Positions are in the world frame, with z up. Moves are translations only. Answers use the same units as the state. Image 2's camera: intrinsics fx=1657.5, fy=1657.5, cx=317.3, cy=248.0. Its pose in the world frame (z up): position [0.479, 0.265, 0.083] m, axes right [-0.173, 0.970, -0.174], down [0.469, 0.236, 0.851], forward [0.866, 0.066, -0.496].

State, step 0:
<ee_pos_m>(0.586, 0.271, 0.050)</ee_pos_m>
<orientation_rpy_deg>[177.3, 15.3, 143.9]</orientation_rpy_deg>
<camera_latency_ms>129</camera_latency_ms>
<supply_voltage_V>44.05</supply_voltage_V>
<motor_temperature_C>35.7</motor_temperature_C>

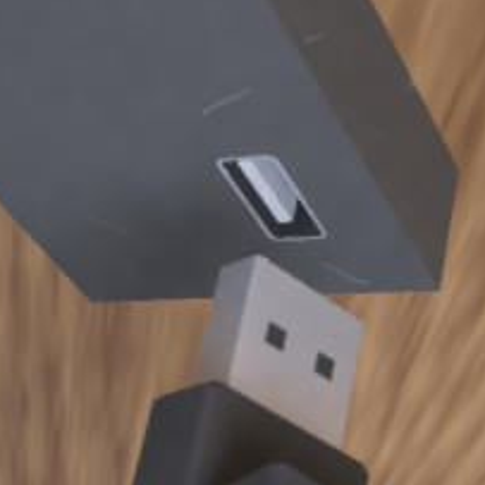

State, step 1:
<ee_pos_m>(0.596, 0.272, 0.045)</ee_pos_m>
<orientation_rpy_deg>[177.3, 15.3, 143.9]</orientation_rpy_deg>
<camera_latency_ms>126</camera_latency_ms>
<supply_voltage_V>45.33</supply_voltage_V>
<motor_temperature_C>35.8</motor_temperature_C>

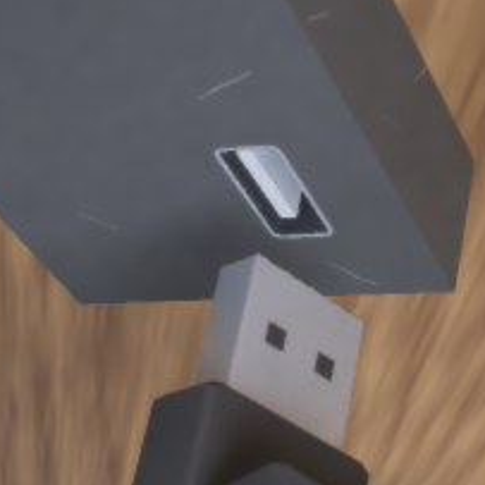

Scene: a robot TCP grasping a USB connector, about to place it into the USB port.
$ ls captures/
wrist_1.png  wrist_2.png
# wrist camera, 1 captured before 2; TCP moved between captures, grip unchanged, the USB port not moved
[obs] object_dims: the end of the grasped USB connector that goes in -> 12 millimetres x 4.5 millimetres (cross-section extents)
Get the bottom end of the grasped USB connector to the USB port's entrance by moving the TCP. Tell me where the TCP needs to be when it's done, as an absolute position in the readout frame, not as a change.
(0.596, 0.269, 0.037)

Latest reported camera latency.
126 ms

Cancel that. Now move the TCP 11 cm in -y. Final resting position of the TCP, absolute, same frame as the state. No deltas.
(0.596, 0.162, 0.045)
